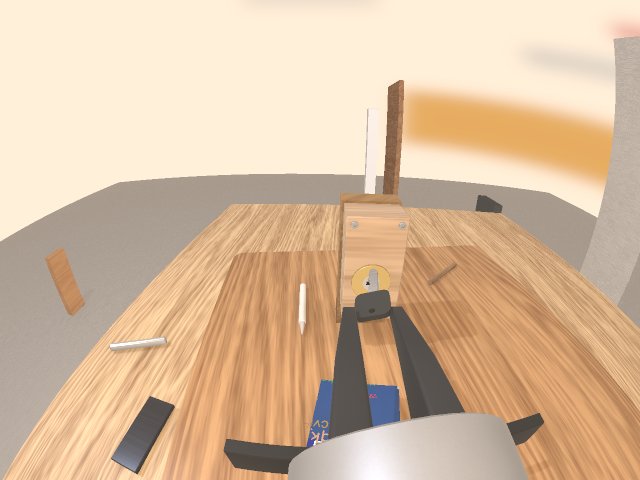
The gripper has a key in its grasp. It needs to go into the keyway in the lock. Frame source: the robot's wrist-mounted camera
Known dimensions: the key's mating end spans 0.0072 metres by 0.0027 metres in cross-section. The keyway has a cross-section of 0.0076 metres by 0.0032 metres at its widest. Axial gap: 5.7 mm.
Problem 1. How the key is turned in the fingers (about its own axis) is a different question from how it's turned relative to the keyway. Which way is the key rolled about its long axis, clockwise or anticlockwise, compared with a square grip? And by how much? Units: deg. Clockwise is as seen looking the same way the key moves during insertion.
Hard to tell from this view: probably between 0 deg and 30 deg anticlockwise. I'd look again from closer, or from another side.
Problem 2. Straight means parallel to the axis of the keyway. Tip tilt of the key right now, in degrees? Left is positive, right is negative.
-9°
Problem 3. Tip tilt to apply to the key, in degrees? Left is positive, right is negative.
+9°
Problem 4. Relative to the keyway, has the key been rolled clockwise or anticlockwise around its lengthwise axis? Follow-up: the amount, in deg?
Can't tell exactly from this view: probably between 5 deg clockwise and 26 deg anticlockwise. A closer look or another angle would help.
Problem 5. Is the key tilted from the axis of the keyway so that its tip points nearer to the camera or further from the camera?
nearer
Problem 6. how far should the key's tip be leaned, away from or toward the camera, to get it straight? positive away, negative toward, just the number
+3°
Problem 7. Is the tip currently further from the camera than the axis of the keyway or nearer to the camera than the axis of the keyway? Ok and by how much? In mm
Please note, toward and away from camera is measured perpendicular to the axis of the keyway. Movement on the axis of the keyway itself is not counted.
nearer, 14 mm
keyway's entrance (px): (371, 283)
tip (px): (372, 270)
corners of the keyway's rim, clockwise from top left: (366, 281), (376, 281), (375, 284), (366, 284)
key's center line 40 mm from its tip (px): (372, 308)
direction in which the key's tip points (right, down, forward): [0.15, -0.49, 0.86]
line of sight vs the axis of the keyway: 34 deg
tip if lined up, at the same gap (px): (372, 287)
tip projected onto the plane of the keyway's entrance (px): (371, 266)
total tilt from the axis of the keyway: 9 deg
